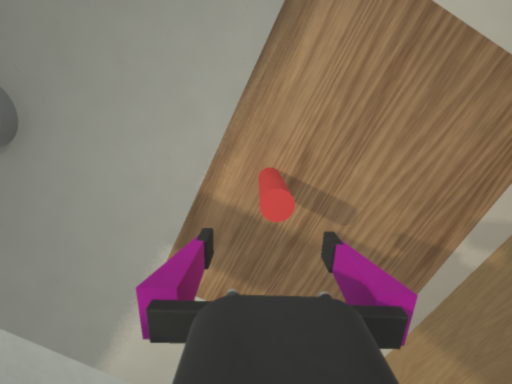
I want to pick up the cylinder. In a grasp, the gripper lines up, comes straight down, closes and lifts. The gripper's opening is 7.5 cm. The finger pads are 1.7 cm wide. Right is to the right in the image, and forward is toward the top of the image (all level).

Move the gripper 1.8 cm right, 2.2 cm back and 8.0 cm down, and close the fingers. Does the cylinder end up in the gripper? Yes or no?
No
